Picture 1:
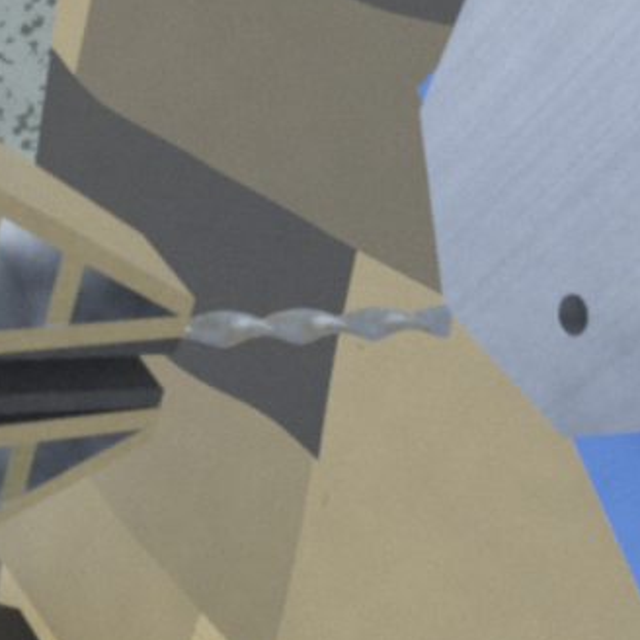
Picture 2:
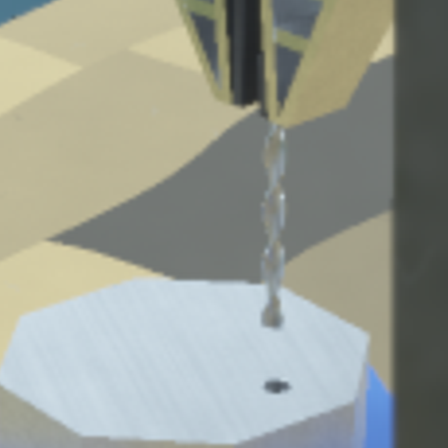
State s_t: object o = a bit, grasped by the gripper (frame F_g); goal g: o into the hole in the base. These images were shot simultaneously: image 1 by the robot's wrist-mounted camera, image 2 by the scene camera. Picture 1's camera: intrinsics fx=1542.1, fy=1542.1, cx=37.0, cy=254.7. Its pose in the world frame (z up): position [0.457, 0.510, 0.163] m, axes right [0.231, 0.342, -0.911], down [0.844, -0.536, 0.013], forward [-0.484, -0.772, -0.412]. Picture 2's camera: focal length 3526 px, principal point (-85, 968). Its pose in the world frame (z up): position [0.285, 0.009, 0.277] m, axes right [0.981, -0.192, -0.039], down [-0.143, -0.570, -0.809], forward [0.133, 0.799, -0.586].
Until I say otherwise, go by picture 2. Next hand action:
Shift the bit 0.8 mm right and 4.0 mm to the far side. Then push it straight in.
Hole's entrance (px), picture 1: (572, 315)
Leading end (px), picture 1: (446, 321)
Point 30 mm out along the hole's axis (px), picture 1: (288, 326)
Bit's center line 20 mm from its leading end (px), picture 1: (254, 328)
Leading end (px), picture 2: (271, 325)
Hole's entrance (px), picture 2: (276, 386)
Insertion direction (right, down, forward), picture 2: [0.04, 0.81, 0.59]
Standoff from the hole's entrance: 10.6 mm
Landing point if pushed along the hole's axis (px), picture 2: (270, 399)
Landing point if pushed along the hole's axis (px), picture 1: (539, 317)
